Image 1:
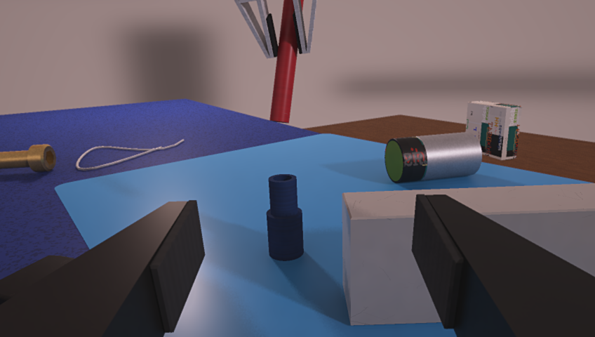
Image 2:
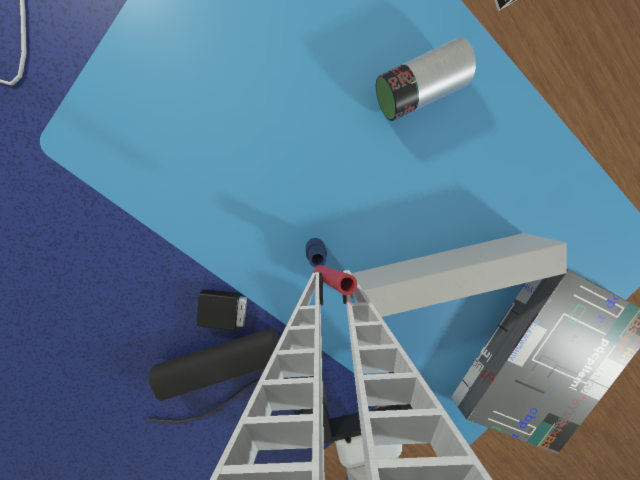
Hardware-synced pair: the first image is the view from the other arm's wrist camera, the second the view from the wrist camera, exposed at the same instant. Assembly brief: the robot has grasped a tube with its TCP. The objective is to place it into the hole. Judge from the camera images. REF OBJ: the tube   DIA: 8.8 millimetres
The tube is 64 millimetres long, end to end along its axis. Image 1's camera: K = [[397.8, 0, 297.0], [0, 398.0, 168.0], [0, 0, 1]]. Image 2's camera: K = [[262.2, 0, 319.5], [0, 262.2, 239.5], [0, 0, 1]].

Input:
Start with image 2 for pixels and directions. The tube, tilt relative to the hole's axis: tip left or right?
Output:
left
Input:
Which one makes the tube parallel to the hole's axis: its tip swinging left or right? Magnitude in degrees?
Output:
right, 9°
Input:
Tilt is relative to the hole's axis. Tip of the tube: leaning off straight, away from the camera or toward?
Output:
Away
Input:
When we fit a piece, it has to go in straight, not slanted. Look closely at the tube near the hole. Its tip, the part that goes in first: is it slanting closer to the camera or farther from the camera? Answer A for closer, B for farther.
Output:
B
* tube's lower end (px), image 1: (279, 121)
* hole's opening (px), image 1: (282, 178)
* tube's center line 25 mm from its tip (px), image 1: (285, 65)
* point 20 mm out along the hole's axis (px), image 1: (280, 135)
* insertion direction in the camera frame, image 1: [0.04, 0.96, 0.27]
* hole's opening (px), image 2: (317, 259)
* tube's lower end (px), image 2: (320, 272)
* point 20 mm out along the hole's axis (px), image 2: (319, 267)
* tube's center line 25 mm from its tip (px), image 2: (328, 275)
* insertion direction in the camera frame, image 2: [-0.07, -0.21, 0.98]
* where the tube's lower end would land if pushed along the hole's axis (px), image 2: (317, 260)
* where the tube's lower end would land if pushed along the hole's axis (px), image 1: (282, 178)
